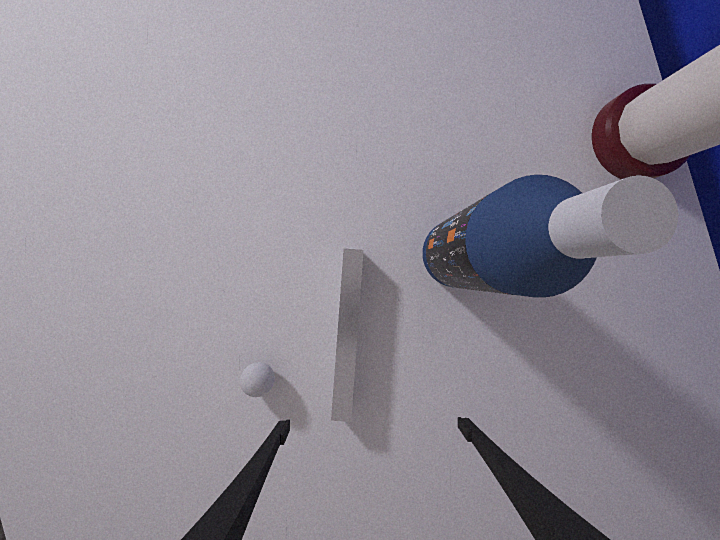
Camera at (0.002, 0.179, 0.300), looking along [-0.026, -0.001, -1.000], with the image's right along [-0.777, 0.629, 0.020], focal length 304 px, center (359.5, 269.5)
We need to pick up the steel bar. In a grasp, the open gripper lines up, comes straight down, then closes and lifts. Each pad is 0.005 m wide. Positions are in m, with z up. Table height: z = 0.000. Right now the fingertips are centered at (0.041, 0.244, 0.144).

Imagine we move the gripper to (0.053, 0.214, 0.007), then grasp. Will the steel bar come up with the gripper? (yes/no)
yes

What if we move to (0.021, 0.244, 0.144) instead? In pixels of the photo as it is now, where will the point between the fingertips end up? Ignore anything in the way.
(404, 398)

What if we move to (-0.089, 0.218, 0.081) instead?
(485, 238)

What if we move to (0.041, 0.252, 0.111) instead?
(379, 408)

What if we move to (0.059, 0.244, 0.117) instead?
(347, 420)
